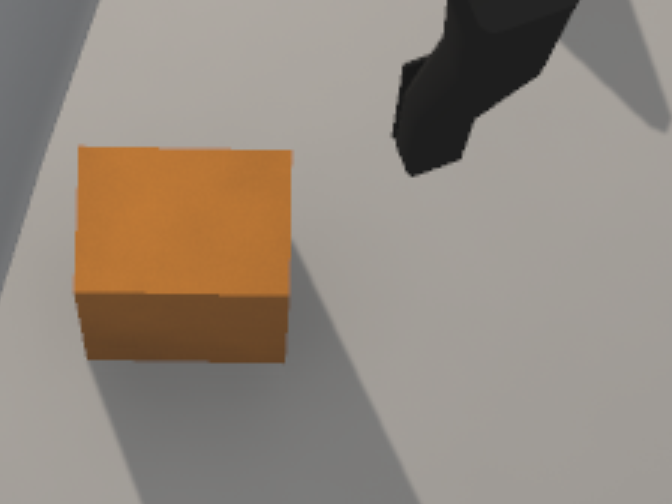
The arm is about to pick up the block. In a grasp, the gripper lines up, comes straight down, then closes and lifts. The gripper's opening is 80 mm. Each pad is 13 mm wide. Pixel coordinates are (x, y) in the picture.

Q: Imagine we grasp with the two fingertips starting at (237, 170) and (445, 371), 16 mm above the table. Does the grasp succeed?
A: No.
